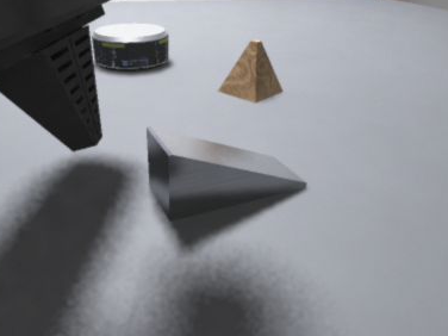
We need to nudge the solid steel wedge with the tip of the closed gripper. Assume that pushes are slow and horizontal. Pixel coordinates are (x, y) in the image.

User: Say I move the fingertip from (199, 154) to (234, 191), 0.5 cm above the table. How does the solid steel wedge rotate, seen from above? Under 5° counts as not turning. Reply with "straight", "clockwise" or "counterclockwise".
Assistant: clockwise
